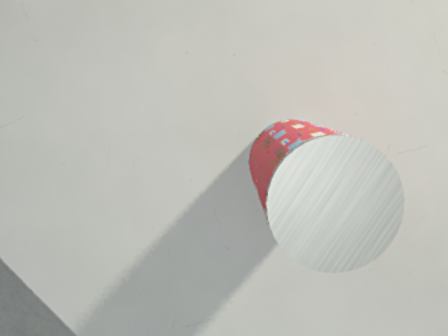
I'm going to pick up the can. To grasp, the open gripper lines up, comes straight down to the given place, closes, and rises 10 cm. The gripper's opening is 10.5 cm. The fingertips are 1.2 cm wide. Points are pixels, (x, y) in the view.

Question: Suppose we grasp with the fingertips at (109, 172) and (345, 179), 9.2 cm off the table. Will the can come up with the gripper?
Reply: No
